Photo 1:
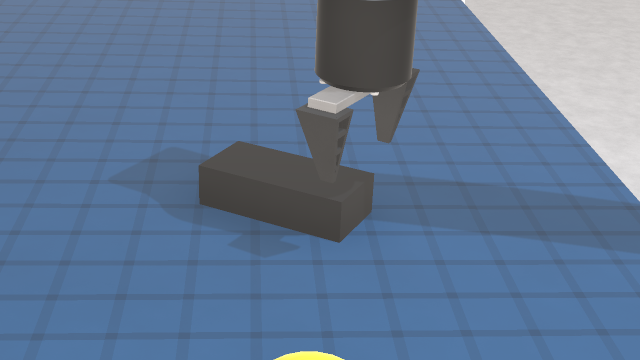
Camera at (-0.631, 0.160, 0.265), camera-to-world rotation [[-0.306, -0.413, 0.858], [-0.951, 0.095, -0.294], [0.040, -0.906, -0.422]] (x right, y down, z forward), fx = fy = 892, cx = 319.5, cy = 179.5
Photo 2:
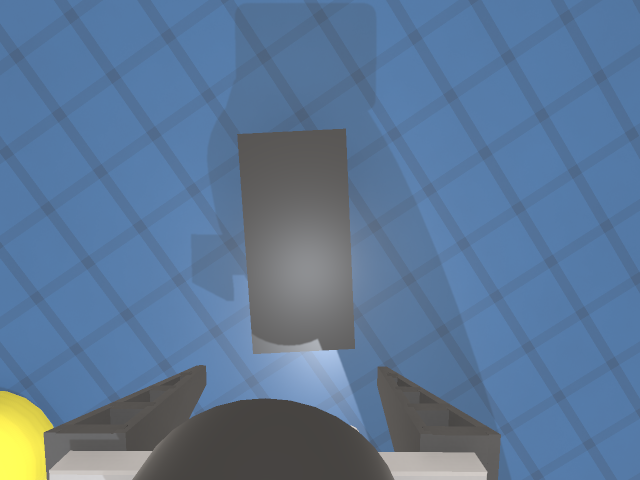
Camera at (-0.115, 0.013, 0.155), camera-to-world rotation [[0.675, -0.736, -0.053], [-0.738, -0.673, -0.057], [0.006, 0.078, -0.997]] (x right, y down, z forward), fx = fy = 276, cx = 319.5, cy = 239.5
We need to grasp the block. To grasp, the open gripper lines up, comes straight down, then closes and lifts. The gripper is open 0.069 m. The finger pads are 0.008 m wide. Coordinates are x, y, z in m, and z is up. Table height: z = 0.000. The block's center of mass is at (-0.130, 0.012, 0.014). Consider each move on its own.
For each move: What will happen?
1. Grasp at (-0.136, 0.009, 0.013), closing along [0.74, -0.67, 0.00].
It's held firmly, and lifts cleanly.
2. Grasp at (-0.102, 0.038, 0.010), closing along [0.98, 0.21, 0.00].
A finger hits the block on the way in.
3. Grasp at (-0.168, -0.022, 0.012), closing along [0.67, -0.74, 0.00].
It's held firmly, and lifts cleanly.
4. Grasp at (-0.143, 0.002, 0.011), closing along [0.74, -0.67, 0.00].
It's held firmly, and lifts cleanly.
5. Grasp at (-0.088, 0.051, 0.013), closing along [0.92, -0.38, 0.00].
It slips out as the fingers close.
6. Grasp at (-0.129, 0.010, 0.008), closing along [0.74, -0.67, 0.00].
It's held firmly, and lifts cleanly.
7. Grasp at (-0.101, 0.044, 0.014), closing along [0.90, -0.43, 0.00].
It's held firmly, and lifts cleanly.
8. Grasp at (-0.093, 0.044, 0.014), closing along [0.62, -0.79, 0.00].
It's held firmly, and lifts cleanly.
